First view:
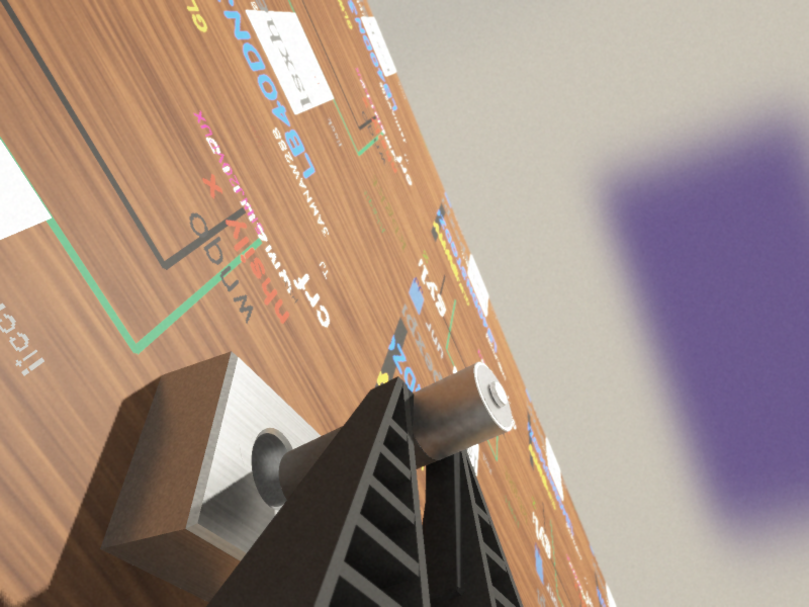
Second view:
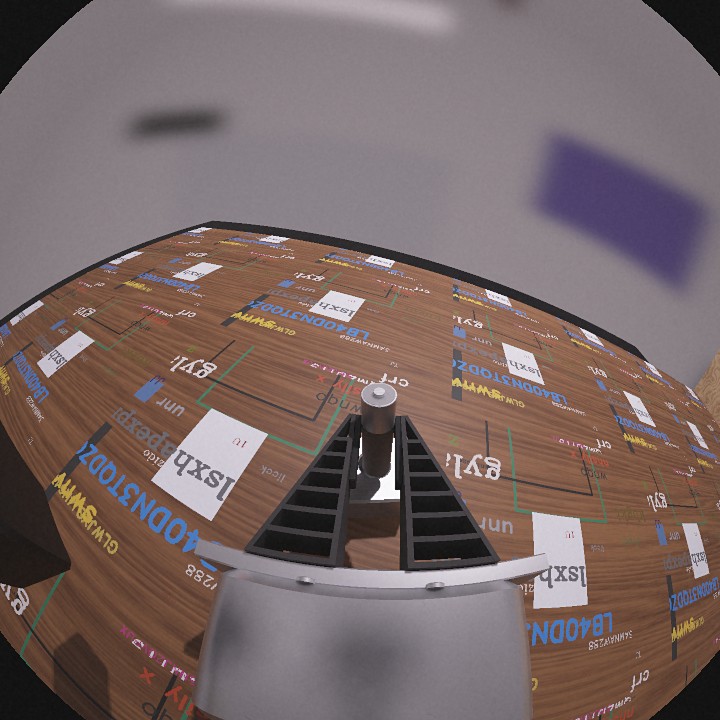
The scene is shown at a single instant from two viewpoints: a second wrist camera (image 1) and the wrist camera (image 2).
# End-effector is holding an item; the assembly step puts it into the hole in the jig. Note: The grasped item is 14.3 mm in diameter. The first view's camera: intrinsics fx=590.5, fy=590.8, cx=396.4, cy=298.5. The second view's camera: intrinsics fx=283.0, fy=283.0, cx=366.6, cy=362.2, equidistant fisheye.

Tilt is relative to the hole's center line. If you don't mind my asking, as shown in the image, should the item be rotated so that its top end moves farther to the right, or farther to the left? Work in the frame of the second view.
Its top end should move 10° farther to the right.
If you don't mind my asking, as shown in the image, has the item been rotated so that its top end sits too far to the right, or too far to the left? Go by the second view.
Its top end sits 10° too far to the left.
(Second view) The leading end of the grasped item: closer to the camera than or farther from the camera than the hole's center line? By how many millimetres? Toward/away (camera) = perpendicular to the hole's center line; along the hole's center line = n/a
6 mm closer
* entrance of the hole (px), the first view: (276, 468)
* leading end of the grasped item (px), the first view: (299, 481)
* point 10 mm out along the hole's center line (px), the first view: (312, 458)
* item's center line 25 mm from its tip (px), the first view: (390, 441)
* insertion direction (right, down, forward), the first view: [-0.90, 0.31, 0.31]
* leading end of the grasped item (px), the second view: (376, 465)
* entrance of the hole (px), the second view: (374, 464)
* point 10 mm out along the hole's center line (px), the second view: (378, 454)
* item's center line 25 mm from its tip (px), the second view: (377, 435)
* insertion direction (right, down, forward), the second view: [-0.17, 0.78, 0.60]
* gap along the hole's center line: 8 mm
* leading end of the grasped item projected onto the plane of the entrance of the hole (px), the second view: (373, 473)
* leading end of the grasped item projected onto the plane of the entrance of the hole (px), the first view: (269, 489)
